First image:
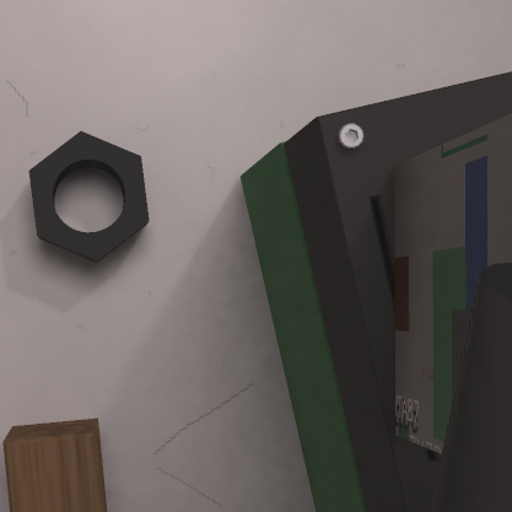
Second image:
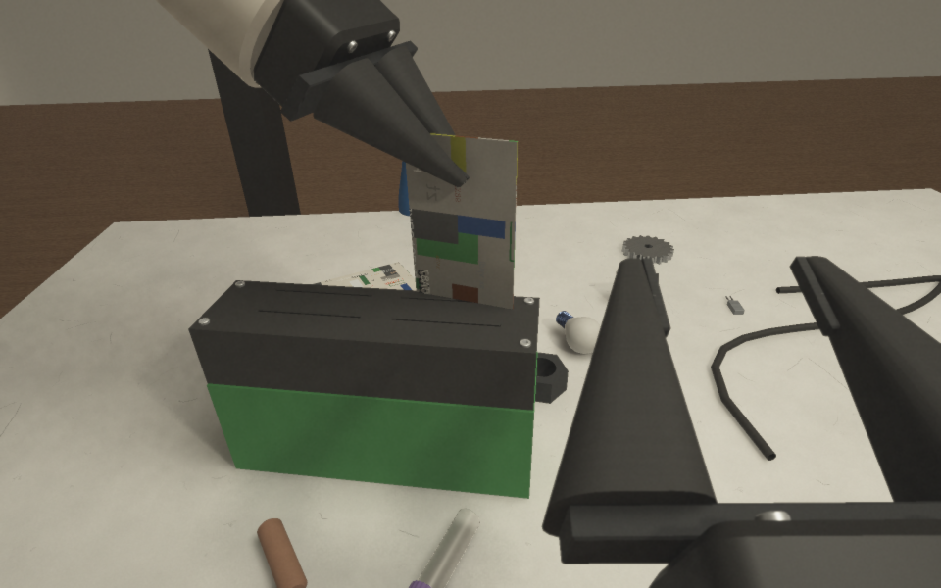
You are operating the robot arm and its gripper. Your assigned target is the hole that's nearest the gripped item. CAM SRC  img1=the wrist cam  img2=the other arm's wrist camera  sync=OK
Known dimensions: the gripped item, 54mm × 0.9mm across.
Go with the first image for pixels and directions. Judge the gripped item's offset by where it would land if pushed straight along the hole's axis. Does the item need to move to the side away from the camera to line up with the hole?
Yes
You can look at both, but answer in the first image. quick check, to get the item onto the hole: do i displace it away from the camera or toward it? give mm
away from the camera, 1.8 mm
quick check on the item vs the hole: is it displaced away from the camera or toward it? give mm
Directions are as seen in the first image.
toward the camera, 1.8 mm
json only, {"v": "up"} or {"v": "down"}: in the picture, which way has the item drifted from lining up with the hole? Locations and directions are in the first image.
{"v": "up"}
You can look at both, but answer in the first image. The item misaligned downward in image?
No
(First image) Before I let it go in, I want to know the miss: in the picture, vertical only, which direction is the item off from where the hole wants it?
Up
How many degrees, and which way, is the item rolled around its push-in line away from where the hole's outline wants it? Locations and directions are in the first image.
12.2° clockwise.
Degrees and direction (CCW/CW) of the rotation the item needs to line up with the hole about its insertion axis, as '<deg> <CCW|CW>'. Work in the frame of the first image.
12.2 CCW
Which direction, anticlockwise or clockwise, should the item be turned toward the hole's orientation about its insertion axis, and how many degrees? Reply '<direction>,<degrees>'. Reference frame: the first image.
anticlockwise,12.2
